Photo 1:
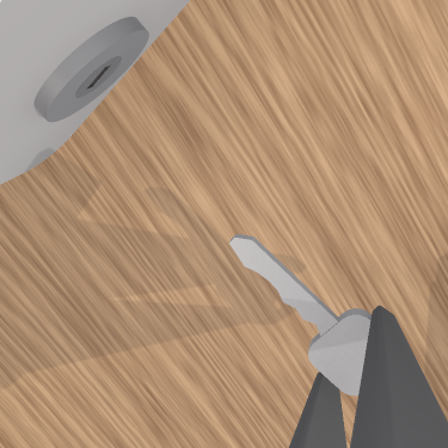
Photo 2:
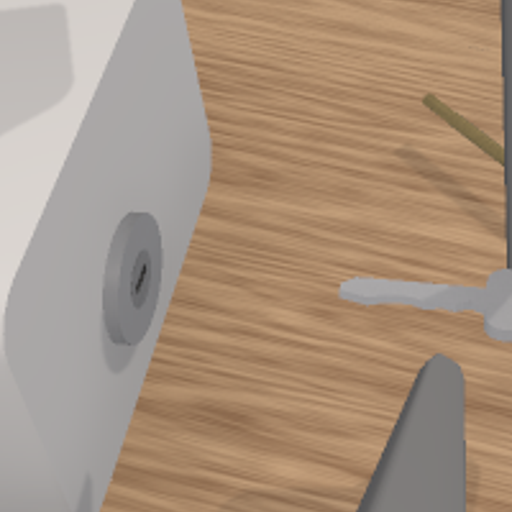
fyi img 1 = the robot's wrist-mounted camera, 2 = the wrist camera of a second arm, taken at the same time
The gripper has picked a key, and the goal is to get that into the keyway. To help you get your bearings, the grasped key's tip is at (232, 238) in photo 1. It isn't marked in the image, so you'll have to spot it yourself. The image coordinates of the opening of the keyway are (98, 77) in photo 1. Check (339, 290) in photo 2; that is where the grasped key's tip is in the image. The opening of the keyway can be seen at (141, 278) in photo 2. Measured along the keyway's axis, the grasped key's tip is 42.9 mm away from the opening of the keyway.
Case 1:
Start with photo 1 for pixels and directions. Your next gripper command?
Swing the key's back end 5° to the left and 2° toward the viewer, pivoting on its tip. Roll it 9° anticlockwise, as seen from its back end. Shift the key 1.8 mm to the right and 1.5 mm away from the viewer. Then push it straight in.
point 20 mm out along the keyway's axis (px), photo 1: (166, 152)
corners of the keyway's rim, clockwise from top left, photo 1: (104, 67), (111, 64), (92, 86), (86, 89)
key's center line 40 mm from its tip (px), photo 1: (356, 353)
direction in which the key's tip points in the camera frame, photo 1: [-0.70, -0.66, -0.29]
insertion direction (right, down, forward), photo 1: [-0.64, -0.72, -0.25]
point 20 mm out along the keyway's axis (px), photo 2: (234, 285)
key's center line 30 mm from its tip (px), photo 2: (482, 302)
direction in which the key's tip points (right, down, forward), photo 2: [-0.99, -0.09, -0.06]
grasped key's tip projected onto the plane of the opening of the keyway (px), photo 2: (138, 275)
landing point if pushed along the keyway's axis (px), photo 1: (90, 81)

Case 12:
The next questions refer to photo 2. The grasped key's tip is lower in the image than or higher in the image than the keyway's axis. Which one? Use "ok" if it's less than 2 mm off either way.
ok

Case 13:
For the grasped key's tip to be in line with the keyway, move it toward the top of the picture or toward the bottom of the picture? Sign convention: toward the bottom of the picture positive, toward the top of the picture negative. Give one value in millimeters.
0.7

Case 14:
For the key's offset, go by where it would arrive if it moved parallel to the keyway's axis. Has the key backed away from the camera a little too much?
No

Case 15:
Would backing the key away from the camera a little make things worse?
No
